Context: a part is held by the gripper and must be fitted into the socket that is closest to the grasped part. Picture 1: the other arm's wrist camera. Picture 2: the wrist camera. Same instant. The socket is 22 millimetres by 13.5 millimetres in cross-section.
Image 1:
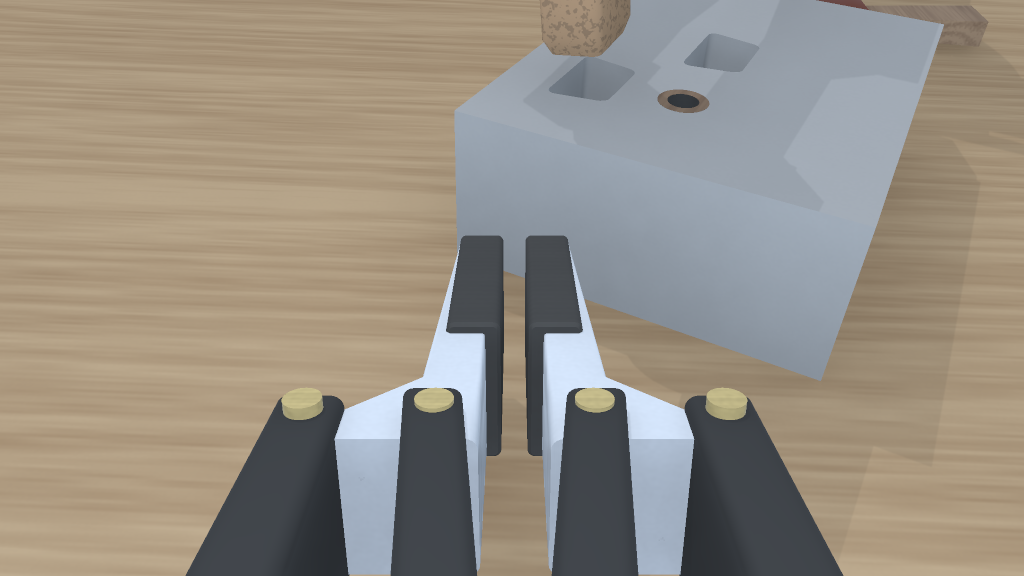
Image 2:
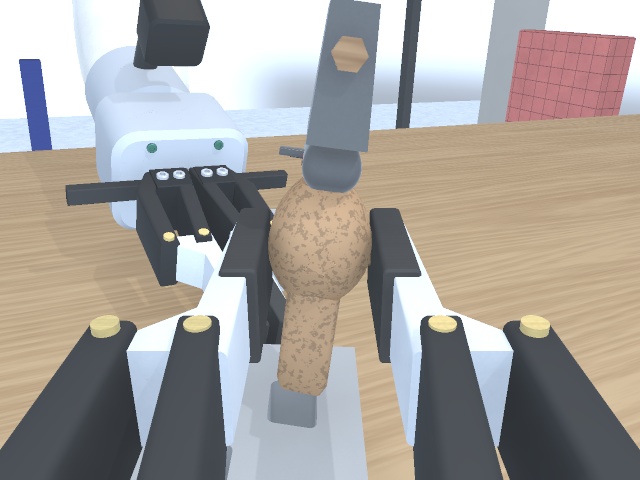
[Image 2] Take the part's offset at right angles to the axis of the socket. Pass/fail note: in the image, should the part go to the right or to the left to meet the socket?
To the left
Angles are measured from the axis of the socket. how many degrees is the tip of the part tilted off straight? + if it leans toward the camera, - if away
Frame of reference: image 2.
+3°
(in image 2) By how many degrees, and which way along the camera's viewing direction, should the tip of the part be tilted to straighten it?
3° away from the camera
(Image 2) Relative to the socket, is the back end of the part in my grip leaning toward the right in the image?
Yes
